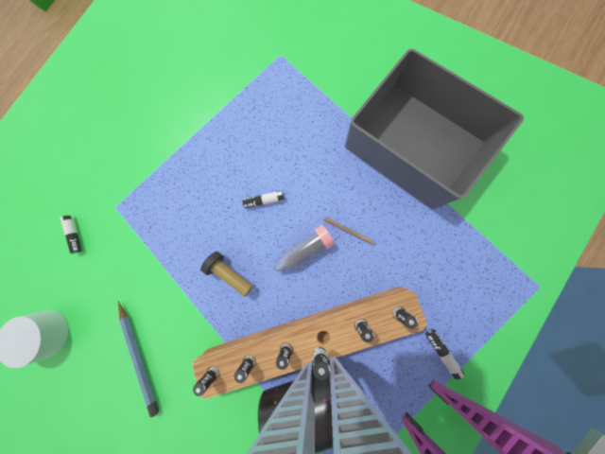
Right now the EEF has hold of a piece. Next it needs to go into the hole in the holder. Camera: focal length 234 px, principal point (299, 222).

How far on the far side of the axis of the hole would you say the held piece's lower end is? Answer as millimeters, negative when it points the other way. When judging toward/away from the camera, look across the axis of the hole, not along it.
1.6

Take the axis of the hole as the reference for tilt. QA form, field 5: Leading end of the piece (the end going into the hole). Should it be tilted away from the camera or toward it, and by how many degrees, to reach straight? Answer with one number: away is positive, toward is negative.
-10.0°

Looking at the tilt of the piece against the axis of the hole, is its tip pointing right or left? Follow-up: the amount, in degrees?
Left, 0.9 degrees

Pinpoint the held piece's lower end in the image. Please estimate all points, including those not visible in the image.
(320, 354)

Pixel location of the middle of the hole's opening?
(323, 337)

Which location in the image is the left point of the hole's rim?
(317, 338)

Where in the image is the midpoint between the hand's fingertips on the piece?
(322, 364)

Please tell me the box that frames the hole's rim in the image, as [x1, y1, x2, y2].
[317, 331, 330, 344]

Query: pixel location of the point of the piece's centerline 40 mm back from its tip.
(321, 369)

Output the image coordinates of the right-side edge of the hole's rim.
(330, 337)

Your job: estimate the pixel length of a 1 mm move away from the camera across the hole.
1.2

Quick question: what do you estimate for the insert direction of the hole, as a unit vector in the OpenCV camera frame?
[0.08, 0.13, 0.99]

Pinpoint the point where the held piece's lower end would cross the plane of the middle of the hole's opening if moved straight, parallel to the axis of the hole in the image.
(319, 339)
